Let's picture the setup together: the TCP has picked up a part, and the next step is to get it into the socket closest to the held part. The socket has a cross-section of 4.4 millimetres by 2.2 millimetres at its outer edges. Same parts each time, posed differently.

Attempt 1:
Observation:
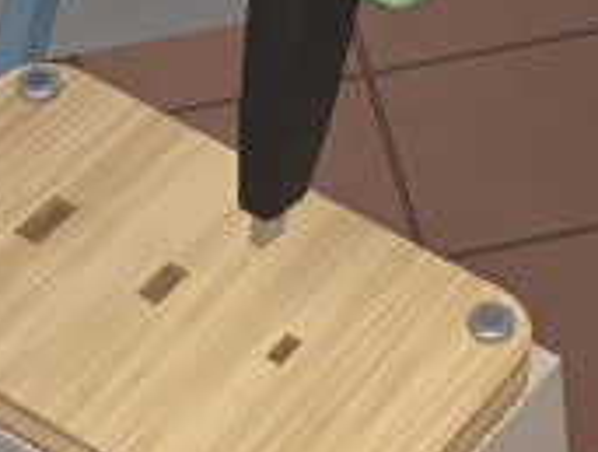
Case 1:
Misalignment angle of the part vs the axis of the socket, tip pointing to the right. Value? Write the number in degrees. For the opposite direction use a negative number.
-9.8
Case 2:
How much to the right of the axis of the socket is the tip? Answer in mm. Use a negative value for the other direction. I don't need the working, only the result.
-1.2
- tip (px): (266, 238)
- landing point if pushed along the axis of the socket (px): (272, 343)

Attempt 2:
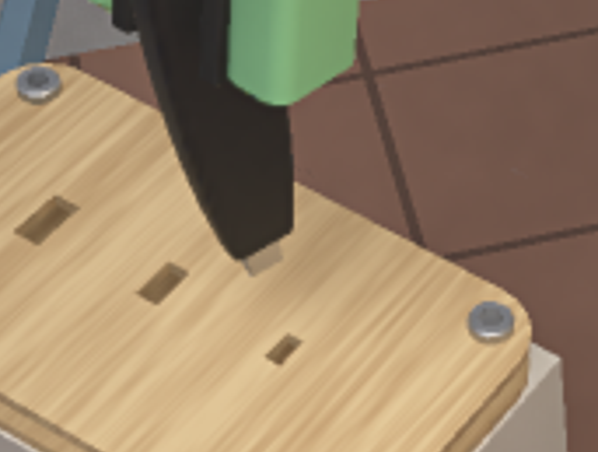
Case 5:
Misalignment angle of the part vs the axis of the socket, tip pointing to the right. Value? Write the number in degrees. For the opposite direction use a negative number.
6.1
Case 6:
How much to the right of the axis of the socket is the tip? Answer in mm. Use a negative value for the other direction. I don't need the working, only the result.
-1.7
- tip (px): (263, 263)
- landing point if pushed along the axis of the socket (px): (268, 339)

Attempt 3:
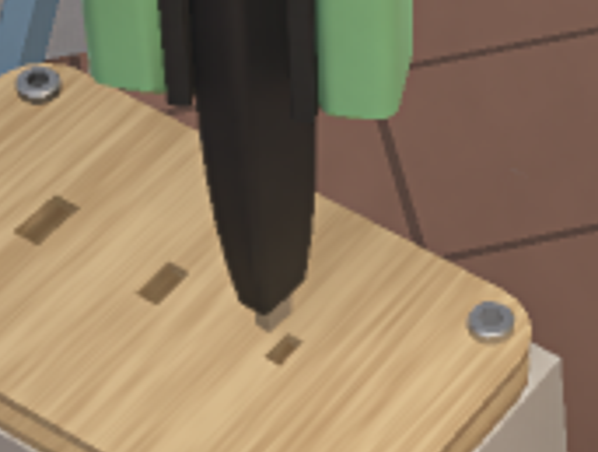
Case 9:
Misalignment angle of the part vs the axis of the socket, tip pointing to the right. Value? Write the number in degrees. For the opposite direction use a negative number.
0.8
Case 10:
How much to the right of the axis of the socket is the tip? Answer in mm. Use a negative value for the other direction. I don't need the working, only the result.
-0.8
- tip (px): (274, 319)
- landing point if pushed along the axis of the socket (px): (276, 354)

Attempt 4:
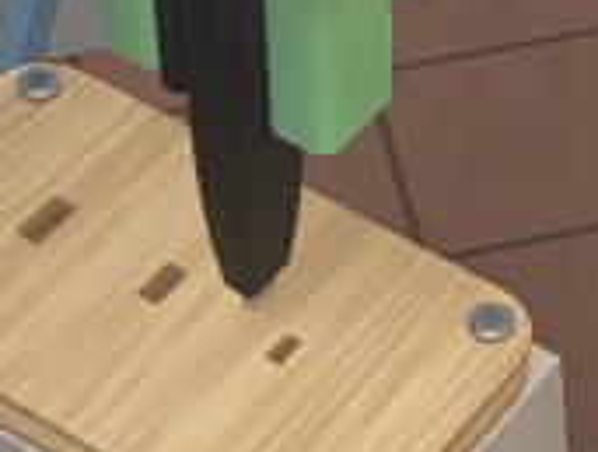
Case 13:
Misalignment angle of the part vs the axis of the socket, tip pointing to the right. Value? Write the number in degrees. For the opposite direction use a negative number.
-0.2
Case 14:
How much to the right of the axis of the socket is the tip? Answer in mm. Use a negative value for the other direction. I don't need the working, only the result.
-2.4
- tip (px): (259, 298)
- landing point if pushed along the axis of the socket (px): (261, 330)

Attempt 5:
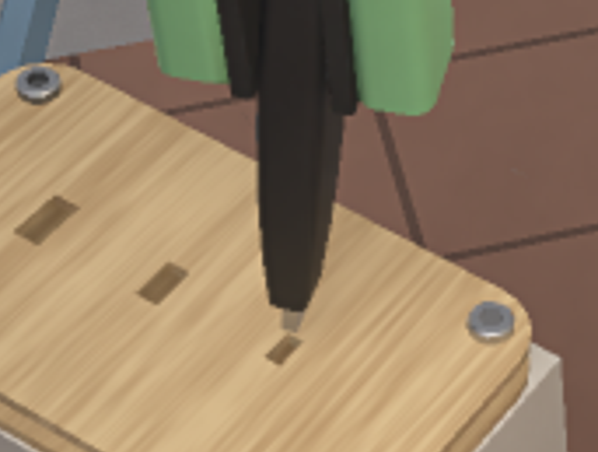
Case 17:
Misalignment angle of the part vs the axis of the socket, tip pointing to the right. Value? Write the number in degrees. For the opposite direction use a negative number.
-3.5
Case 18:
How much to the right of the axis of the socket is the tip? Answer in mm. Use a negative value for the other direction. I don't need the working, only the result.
1.3
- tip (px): (294, 319)
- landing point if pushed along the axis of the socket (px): (294, 337)

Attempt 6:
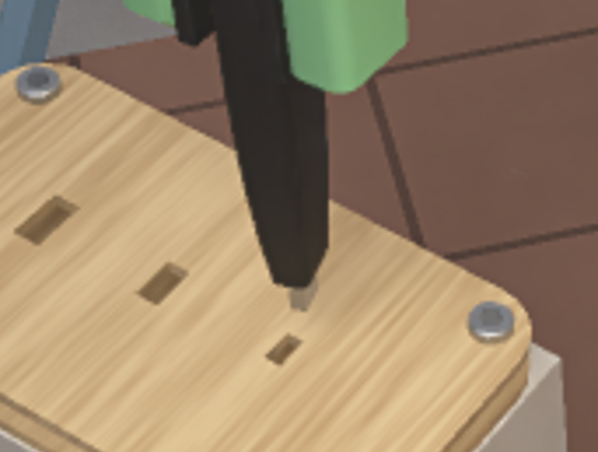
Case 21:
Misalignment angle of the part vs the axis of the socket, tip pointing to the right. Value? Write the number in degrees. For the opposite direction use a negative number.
3.9
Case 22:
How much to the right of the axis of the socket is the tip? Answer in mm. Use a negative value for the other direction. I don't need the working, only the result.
2.6
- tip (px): (304, 299)
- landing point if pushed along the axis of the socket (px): (306, 329)

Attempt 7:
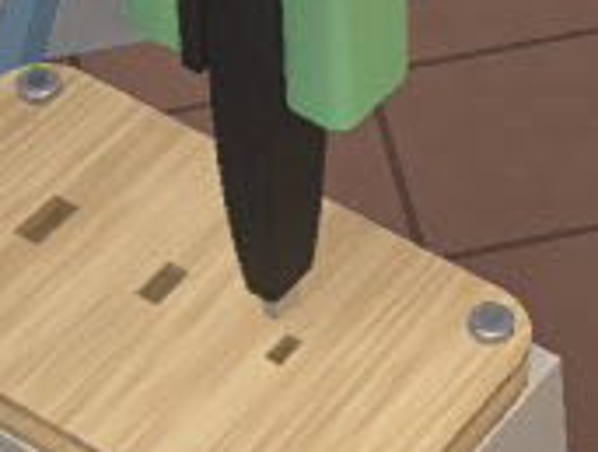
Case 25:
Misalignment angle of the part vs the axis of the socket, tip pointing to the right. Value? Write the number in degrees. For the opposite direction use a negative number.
0.0
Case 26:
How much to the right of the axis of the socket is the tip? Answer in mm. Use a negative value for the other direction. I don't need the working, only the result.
0.0
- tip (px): (281, 308)
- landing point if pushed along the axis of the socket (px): (283, 349)

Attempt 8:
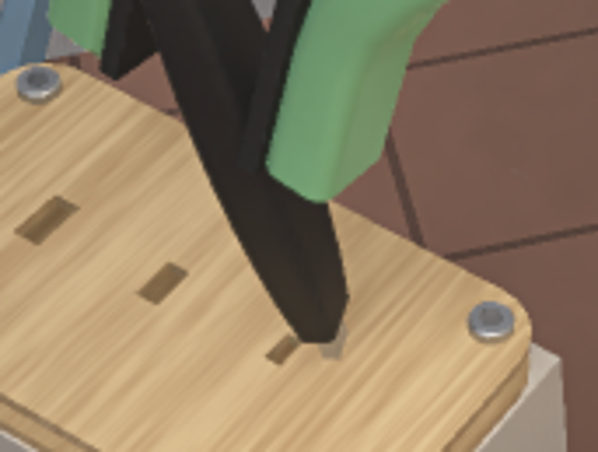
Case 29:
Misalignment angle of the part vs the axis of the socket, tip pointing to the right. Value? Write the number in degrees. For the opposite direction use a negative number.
13.5
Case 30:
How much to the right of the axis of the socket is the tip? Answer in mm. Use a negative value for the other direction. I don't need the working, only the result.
5.9
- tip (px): (336, 346)
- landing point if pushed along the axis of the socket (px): (336, 349)
